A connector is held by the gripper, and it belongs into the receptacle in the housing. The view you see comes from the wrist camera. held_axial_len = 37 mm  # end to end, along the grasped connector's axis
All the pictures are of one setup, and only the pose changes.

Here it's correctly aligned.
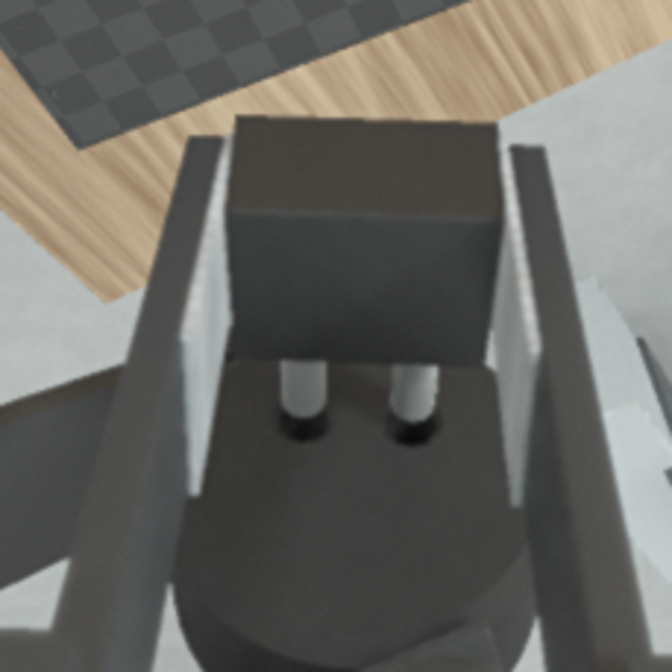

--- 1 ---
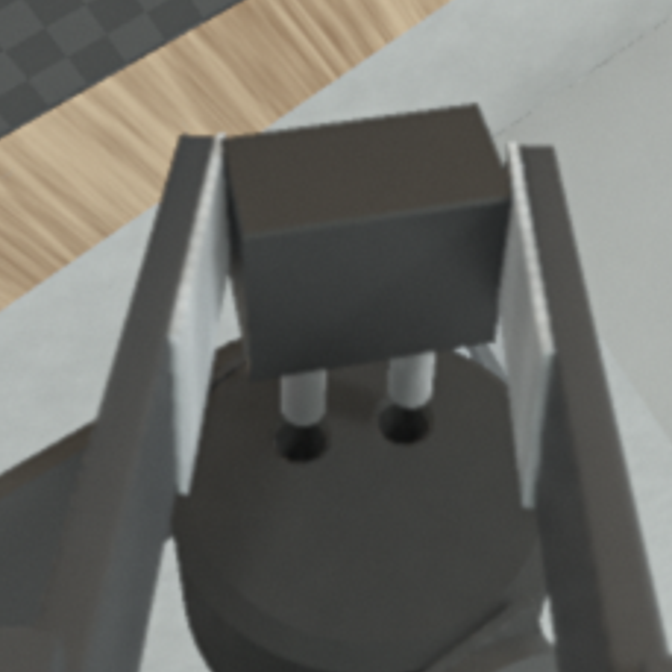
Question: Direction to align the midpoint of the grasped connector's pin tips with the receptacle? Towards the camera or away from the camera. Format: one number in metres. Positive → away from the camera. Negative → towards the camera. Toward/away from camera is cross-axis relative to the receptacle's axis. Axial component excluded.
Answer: 0.0000
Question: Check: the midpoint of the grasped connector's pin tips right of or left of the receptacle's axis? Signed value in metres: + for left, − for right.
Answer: -0.0004
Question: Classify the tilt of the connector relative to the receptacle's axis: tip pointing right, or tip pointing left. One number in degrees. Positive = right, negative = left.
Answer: 0
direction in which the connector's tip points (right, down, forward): [-0.01, 0.69, 0.73]
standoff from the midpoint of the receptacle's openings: 0.0059 m

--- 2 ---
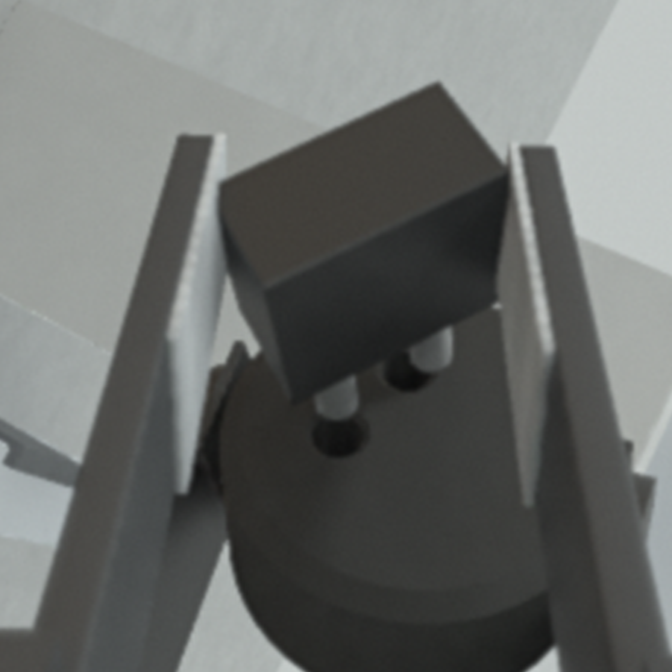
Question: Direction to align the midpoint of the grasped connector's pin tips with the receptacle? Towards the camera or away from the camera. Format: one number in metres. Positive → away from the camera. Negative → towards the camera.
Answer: -0.0016
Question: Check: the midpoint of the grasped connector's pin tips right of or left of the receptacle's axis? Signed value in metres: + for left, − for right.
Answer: -0.0012
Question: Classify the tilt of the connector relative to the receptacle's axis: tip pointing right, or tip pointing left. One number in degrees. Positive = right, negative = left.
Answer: 6
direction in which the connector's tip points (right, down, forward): [0.11, 0.60, 0.79]
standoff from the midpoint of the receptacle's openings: 0.0022 m

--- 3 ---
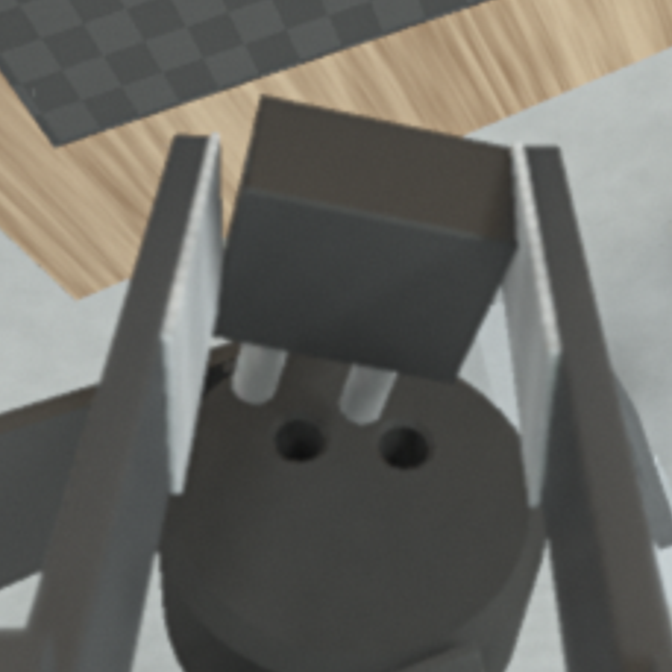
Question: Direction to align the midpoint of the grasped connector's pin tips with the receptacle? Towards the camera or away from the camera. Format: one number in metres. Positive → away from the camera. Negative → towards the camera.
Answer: 0.0000
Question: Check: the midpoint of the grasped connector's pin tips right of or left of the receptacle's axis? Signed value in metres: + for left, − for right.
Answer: 0.0054
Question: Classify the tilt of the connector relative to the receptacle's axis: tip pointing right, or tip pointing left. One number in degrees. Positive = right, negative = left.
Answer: -9
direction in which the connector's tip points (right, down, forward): [-0.21, 0.67, 0.71]
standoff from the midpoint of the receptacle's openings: 0.0079 m

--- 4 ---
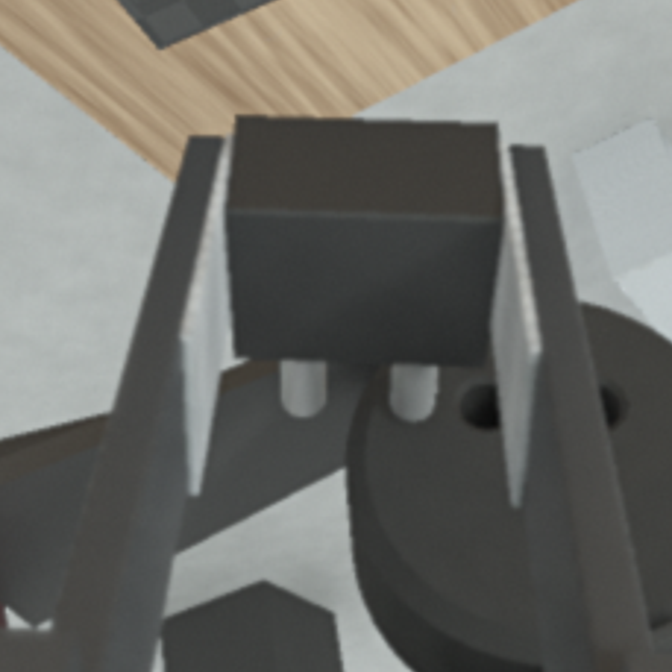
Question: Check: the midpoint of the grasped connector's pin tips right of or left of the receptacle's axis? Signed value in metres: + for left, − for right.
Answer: 0.0201
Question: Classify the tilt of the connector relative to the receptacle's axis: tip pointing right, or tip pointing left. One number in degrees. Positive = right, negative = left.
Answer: -2
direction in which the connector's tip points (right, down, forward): [0.00, 0.70, 0.72]
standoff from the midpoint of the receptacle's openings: 0.0013 m

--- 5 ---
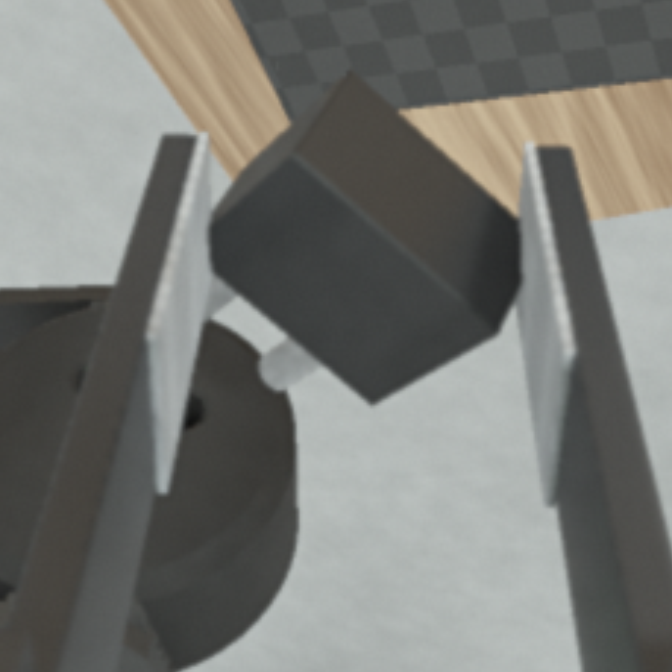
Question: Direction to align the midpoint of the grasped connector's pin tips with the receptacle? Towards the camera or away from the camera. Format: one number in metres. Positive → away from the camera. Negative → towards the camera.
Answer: 0.0090
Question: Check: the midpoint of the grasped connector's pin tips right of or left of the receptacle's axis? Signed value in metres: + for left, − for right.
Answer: -0.0122
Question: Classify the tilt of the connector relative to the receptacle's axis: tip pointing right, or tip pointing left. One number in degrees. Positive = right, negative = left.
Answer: -28
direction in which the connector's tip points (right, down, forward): [-0.52, 0.42, 0.74]
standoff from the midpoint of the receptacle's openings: 0.0197 m

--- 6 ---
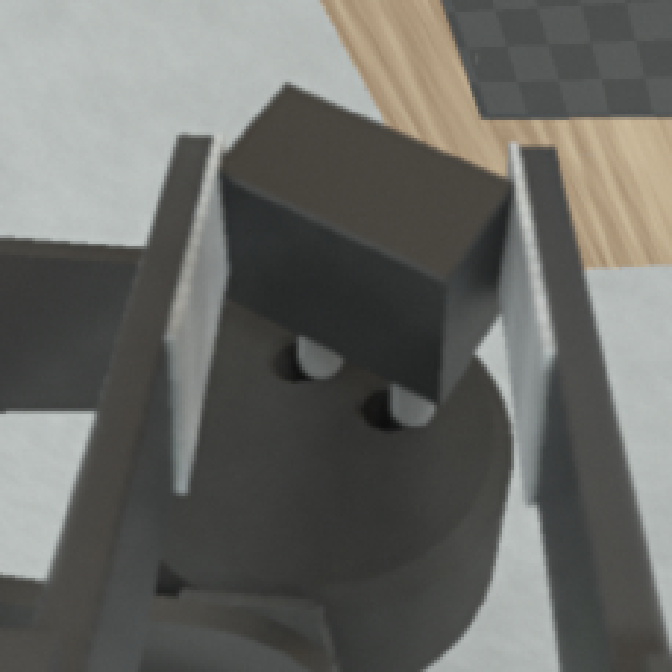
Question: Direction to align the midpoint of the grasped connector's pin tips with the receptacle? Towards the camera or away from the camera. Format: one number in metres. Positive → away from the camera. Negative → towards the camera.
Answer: 0.0003
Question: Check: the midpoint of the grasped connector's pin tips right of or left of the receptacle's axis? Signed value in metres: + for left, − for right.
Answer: -0.0027
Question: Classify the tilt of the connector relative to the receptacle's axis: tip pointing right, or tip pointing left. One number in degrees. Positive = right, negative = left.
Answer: 2
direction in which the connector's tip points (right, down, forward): [0.03, 0.62, 0.78]
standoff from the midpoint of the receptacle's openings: 0.0005 m

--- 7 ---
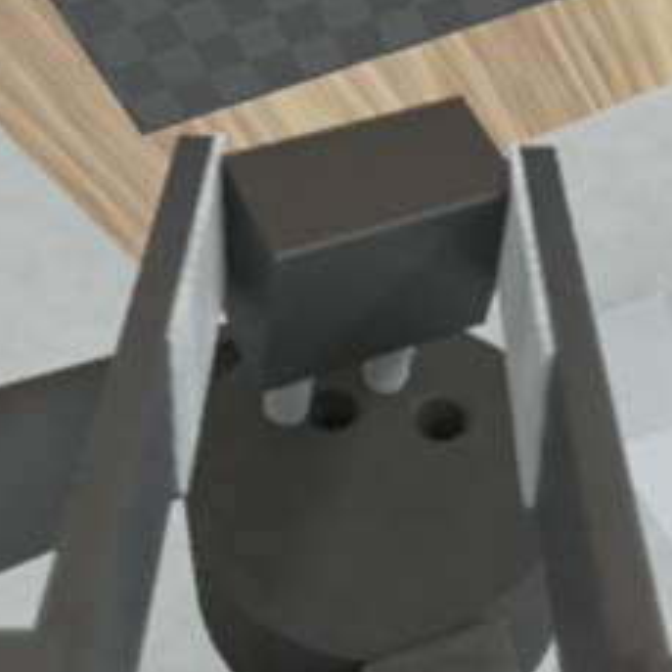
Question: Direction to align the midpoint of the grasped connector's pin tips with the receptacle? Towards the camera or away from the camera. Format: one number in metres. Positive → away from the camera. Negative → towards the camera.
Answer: -0.0015
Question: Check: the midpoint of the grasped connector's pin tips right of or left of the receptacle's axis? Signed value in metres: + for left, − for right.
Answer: 0.0057
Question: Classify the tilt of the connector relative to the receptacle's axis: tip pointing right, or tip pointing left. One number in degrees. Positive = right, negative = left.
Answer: -5
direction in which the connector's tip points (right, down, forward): [-0.09, 0.65, 0.75]
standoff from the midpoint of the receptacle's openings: 0.0014 m
